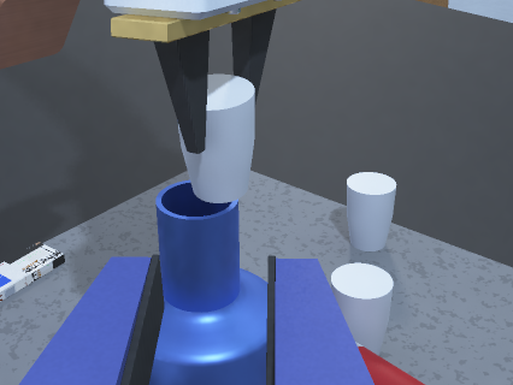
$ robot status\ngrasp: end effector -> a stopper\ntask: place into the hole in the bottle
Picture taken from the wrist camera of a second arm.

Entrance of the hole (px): [197, 198]
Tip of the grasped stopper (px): [220, 187]
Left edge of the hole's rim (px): [161, 199]
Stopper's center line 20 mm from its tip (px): [217, 143]
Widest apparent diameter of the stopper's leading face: 55 px
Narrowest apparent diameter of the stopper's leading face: 30 px
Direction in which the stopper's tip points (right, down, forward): [0.07, 0.87, 0.49]
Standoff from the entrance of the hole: 6 mm
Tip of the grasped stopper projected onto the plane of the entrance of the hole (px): [220, 201]
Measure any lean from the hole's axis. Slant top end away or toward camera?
away
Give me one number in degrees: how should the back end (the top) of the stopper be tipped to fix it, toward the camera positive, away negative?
-5.5°
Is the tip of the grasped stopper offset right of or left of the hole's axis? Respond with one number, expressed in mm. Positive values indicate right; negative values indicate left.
9
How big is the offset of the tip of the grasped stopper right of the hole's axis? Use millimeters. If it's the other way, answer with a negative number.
9
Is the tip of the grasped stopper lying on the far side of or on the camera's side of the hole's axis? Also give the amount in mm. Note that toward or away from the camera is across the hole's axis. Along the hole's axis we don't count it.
3 mm to the camera's side
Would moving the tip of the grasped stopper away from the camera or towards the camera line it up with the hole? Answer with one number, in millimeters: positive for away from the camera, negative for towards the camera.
3
